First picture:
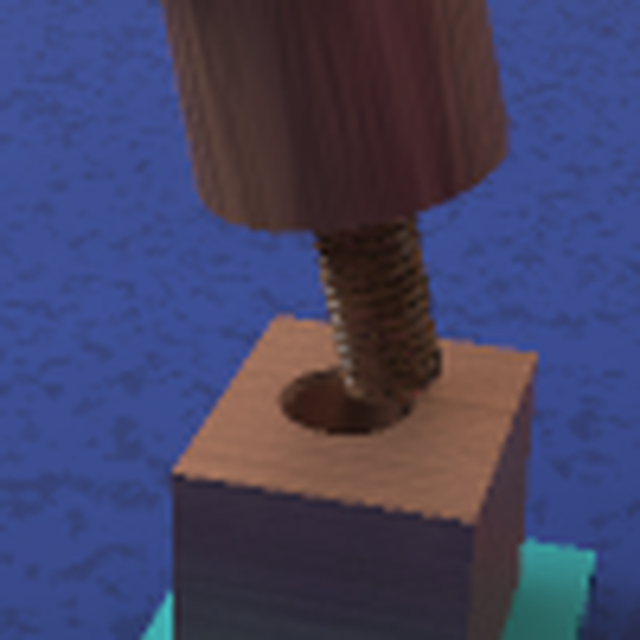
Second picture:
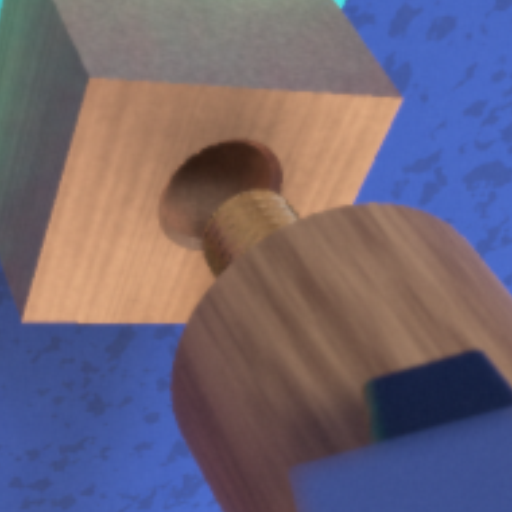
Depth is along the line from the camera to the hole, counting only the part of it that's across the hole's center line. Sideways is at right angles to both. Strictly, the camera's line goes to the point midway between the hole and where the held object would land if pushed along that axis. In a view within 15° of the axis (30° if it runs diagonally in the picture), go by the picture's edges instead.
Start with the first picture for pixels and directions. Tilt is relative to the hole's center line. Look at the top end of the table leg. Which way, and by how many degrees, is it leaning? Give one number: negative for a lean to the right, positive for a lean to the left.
+11°
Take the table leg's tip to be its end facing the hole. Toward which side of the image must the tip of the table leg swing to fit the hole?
Left
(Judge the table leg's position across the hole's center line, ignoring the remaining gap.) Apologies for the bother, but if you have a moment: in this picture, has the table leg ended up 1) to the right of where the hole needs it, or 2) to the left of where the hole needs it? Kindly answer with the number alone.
1
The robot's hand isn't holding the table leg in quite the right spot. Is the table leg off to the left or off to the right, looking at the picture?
It's off to the right.
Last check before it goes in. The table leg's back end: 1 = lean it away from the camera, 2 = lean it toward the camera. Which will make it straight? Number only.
1
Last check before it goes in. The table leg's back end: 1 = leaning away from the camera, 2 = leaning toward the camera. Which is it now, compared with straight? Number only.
2
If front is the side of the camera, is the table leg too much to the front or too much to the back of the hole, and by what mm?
Too much to the back, 3.1 mm.
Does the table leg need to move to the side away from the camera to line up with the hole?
No
